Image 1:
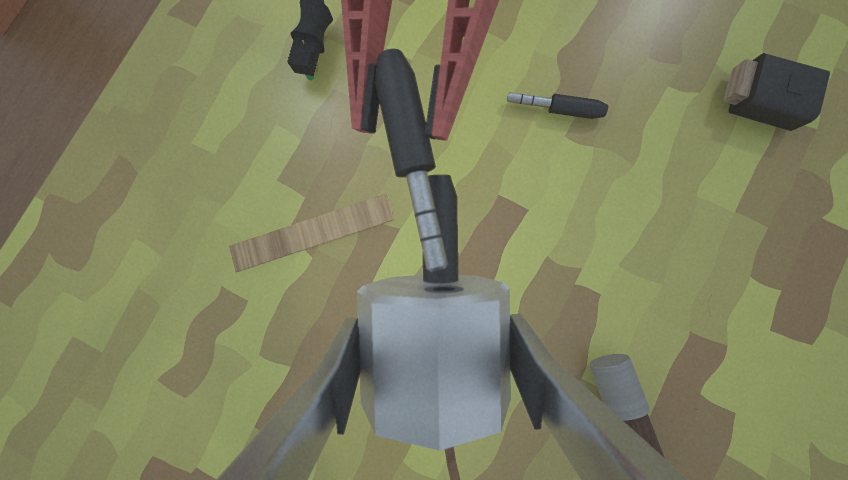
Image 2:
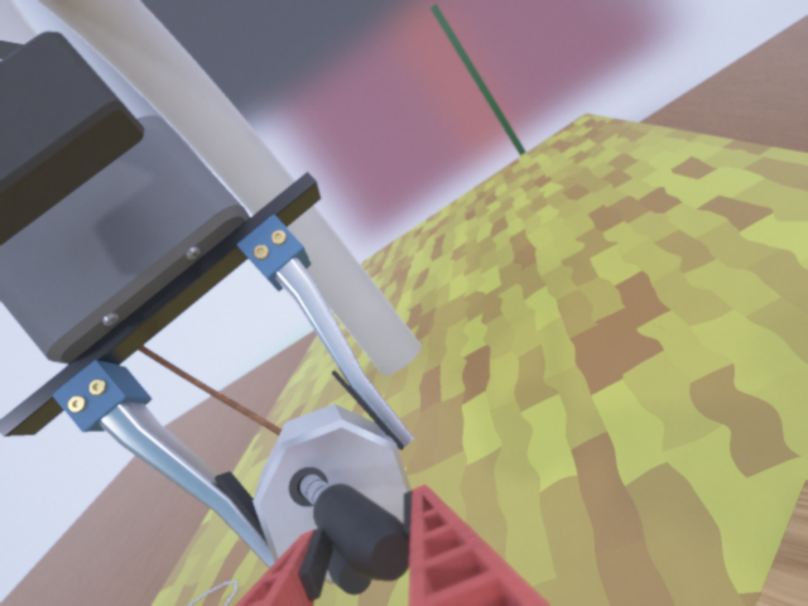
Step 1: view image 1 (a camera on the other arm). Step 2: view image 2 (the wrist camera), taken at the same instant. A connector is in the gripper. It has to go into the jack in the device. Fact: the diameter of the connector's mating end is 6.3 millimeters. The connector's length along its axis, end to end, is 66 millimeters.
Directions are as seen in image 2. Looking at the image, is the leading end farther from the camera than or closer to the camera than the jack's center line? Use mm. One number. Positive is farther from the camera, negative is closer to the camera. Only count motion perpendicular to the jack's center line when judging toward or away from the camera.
-2.0
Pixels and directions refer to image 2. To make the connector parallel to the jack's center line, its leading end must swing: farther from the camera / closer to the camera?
closer
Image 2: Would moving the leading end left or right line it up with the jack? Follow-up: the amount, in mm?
left, 0.6 mm
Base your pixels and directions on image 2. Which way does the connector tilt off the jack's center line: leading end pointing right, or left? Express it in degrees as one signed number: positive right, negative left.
-12
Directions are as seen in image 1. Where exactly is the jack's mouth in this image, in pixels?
(443, 289)
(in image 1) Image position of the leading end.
(437, 269)
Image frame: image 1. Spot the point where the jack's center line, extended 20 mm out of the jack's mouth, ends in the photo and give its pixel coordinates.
(442, 222)
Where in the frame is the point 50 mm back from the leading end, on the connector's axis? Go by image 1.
(401, 106)
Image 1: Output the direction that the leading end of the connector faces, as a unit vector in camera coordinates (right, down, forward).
[0.22, 0.98, -0.04]
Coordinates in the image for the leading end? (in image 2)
(310, 485)
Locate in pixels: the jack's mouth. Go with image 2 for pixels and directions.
(308, 486)
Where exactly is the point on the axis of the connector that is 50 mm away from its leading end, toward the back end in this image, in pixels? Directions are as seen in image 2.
(364, 533)
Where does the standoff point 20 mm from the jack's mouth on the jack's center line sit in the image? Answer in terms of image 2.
(309, 508)
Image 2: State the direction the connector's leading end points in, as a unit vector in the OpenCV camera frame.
[-0.38, 0.12, 0.92]
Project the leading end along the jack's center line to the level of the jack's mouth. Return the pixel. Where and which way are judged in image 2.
(310, 479)
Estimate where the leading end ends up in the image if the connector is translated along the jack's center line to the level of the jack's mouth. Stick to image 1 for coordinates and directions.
(438, 290)
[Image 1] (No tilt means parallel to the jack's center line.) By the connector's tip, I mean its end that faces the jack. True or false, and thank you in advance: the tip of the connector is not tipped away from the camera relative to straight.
True
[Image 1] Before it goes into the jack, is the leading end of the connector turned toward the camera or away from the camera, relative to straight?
toward
